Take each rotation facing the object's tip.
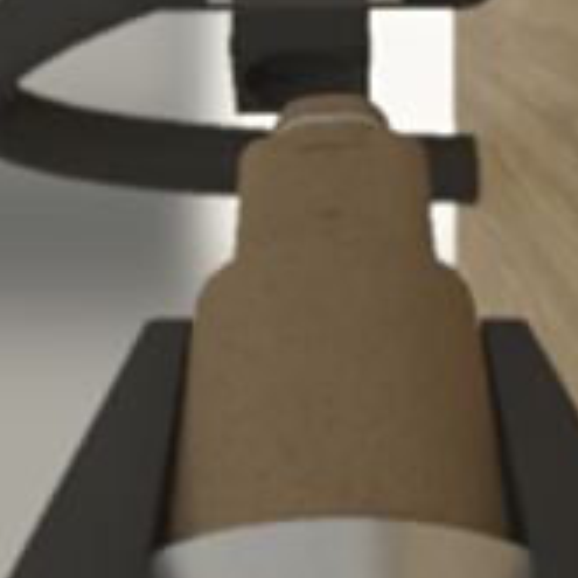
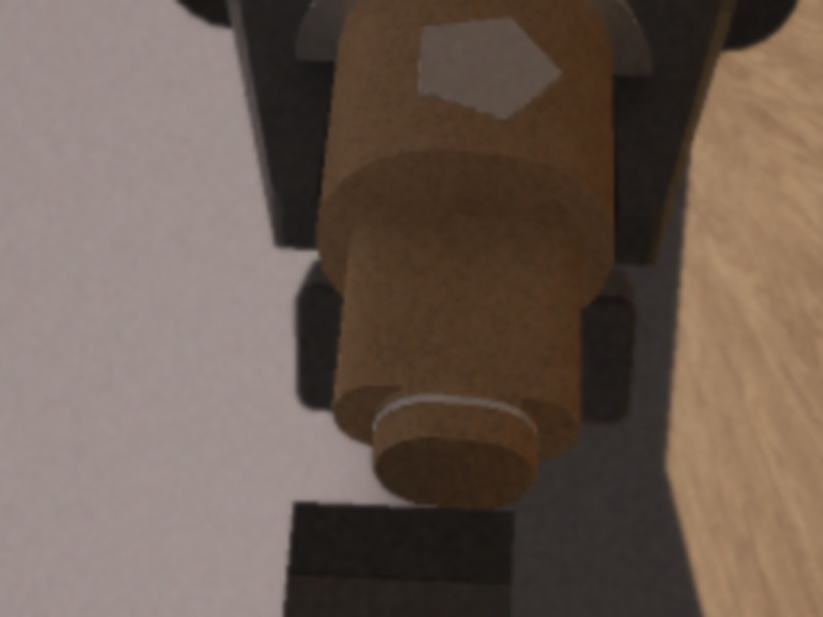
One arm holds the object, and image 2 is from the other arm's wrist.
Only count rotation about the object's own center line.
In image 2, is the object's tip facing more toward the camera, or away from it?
Toward
